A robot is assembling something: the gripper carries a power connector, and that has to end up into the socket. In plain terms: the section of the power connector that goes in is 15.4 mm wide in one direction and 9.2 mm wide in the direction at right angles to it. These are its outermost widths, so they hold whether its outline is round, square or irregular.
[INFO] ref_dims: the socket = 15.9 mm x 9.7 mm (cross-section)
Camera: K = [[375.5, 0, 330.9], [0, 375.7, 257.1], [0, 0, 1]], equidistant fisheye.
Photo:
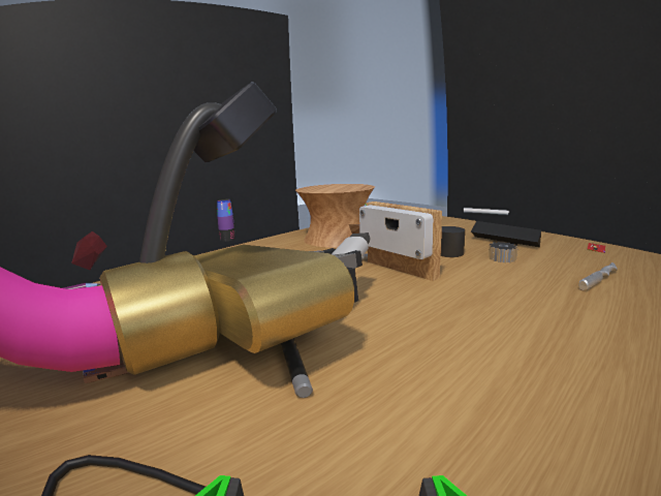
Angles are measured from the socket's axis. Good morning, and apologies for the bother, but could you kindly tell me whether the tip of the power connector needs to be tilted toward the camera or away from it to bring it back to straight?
Toward
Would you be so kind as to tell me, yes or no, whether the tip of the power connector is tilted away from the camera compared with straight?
Yes
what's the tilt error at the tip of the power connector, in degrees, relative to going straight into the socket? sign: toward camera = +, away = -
-12.9°
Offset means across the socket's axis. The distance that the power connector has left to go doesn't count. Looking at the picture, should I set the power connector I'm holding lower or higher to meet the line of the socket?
higher
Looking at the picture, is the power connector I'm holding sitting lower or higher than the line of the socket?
lower
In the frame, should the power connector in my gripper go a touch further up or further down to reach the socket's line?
up
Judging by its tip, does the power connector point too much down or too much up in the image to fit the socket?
up
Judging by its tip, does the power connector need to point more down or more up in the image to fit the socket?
down
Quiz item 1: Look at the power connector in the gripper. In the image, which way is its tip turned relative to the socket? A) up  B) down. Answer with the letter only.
A
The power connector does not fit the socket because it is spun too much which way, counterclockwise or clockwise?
counterclockwise
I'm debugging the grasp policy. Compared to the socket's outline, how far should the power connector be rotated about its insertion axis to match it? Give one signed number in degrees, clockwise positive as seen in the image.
7.3°
